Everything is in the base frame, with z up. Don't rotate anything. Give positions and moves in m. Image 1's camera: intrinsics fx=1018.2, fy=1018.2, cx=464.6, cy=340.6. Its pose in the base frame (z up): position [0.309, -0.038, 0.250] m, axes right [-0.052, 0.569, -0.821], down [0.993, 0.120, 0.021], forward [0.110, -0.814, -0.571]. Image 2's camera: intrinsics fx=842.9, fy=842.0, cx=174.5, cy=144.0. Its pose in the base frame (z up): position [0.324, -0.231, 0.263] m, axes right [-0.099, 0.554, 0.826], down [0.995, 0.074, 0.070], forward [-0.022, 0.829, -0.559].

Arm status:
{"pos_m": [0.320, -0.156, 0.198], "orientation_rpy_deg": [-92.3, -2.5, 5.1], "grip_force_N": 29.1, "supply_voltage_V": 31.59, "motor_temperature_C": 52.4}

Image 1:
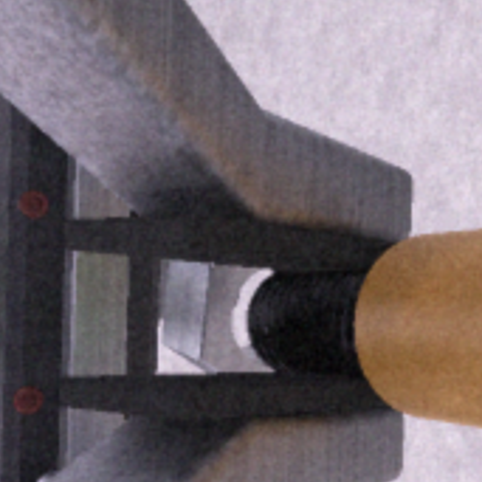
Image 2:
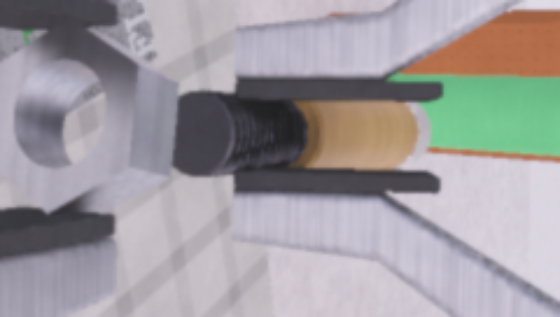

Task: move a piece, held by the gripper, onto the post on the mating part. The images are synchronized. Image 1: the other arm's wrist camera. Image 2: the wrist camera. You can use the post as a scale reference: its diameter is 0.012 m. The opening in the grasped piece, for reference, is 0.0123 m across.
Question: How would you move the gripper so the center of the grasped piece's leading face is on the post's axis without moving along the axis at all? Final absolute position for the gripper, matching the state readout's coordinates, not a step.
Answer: [0.320, -0.156, 0.203]
